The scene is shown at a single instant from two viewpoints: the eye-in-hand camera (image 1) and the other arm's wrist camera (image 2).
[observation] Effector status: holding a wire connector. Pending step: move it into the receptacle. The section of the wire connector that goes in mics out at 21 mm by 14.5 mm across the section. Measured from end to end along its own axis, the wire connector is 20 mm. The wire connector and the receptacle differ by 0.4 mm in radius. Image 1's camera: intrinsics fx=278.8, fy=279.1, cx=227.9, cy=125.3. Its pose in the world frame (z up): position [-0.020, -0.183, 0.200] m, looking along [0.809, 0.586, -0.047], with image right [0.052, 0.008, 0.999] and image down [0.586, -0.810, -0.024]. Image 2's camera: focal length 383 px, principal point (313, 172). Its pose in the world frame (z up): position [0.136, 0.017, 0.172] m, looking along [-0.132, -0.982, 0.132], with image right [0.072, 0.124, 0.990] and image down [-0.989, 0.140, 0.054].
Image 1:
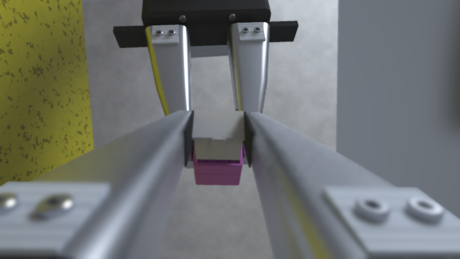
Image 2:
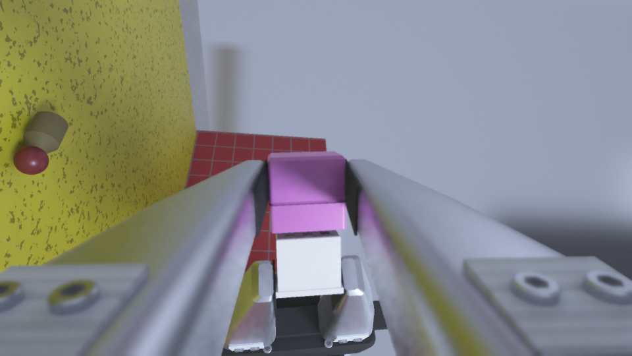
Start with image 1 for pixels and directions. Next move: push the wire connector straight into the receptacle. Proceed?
Yes. It's lined up and straight, so guide it straight in.

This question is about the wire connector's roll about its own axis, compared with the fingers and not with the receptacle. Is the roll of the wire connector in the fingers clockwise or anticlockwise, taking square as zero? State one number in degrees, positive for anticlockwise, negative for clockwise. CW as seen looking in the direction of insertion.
0
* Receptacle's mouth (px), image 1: (218, 149)
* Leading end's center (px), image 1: (218, 147)
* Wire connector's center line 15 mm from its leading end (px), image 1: (218, 129)
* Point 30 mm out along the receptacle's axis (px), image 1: (219, 112)
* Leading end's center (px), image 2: (306, 231)
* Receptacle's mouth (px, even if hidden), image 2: (306, 224)
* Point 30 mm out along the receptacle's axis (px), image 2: (308, 306)
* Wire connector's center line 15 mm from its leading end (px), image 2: (307, 273)
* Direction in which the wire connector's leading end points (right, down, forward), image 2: [-0.02, -0.99, -0.14]
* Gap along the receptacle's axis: 3 mm
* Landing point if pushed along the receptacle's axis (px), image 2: (306, 224)
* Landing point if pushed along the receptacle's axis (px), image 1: (218, 149)
